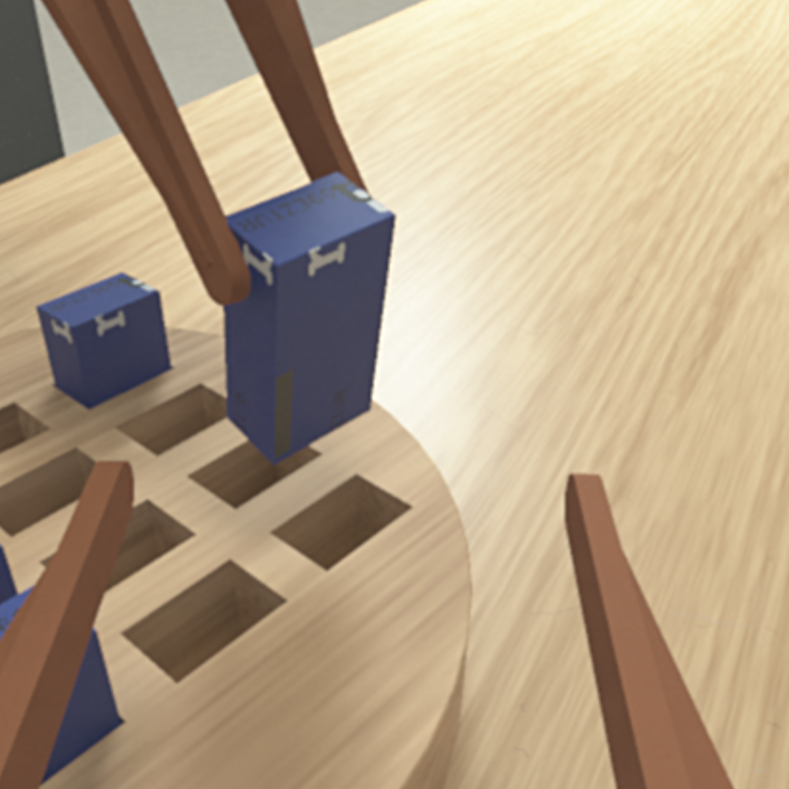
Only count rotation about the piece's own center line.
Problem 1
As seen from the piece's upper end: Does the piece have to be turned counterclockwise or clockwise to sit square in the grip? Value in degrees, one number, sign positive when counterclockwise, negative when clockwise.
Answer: -1

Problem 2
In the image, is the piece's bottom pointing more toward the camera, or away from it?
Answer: away

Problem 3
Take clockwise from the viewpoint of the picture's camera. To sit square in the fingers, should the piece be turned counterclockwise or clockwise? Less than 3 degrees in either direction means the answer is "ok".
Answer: ok
